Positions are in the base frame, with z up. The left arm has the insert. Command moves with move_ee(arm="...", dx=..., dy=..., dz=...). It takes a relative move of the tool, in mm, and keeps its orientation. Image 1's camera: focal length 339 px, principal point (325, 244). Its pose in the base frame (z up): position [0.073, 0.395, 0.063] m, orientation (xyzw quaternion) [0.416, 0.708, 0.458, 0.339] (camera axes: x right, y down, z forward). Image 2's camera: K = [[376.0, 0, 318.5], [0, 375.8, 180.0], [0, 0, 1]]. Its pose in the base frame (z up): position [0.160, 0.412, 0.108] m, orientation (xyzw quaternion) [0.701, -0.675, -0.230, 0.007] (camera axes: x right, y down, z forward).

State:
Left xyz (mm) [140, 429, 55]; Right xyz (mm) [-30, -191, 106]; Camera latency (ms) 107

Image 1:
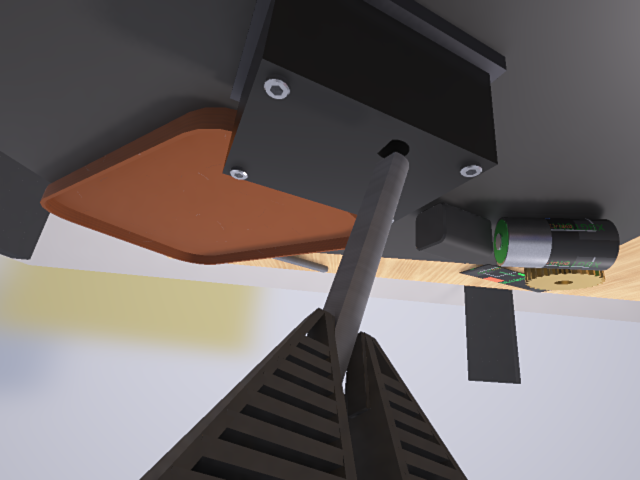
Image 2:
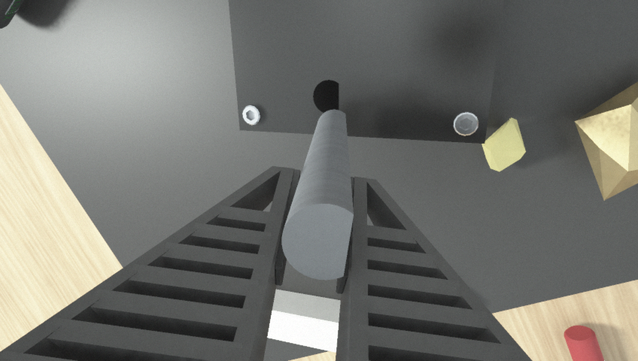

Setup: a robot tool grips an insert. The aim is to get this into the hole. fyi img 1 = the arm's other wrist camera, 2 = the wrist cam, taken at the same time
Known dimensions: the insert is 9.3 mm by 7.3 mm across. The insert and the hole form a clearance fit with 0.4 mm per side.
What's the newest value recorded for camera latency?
107 ms
